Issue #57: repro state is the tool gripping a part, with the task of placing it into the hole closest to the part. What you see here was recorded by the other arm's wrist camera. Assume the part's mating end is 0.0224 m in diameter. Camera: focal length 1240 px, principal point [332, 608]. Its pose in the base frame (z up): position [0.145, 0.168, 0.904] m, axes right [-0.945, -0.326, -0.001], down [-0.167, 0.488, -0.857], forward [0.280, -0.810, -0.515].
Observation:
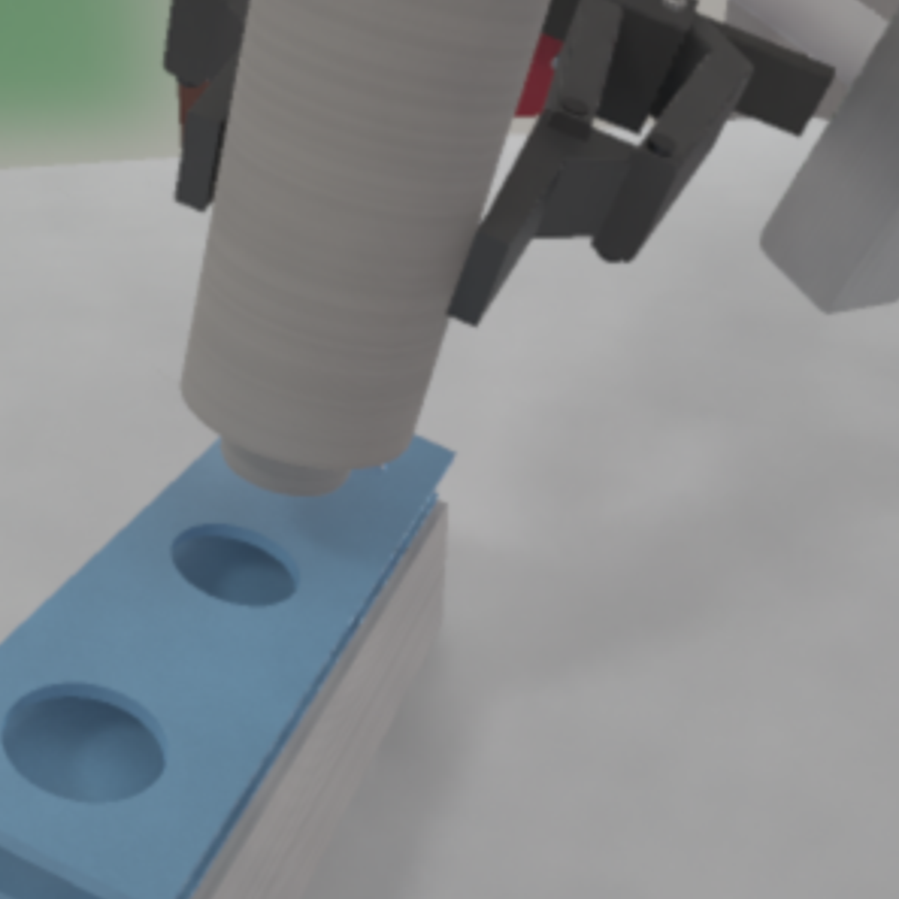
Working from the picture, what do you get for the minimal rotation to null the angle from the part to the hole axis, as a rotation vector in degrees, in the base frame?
[0, -4, 0]
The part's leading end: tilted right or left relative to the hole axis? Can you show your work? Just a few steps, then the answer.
Leading end at [284, 461]
50 mm back along its center line: [356, 169]
If it were straight, that would be at [377, 176]
The difference has a component of 21.4 px left
At about 6.9 px/mm, that's 21.4 / 6.9 = 3.1 mm
Its back end leans asin(3.1 / 50) = 4° that way, so its leading end points right
=> Right
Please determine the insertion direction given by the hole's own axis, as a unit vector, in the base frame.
[0.31, 0.00, -0.95]
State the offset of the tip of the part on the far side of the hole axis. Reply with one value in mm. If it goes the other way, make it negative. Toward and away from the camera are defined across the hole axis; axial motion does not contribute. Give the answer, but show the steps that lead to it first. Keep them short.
Leading end at [284, 461], hole at [236, 563]
Gap along the axis ≈ 16.1 mm
Pushed straight in, it lands at [259, 537]
Its miss has a component of 31.8 px to the far side
Scale that way ≈ 3.24 px/mm
Offset = 31.8 / 3.24 = 9.8 mm
=> 9.8
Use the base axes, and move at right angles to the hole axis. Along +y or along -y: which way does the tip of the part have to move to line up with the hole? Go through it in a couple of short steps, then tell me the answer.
Move right ≈ -2.4 mm, along [-0.93, -0.23, -0.30]
Move to the far side ≈ -9.8 mm, along [0.21, -0.97, 0.07]
y: -2.4 × -0.23 + -9.8 × -0.97 = 10.1 mm
=> +y
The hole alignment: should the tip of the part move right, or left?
Left
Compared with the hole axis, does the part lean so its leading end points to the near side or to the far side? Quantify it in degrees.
0°
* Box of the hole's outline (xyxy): [171, 523, 300, 606]
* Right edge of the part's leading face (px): [344, 478]
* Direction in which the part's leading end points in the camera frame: [-0.23, 0.78, 0.58]
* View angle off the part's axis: 61°
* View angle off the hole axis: 55°
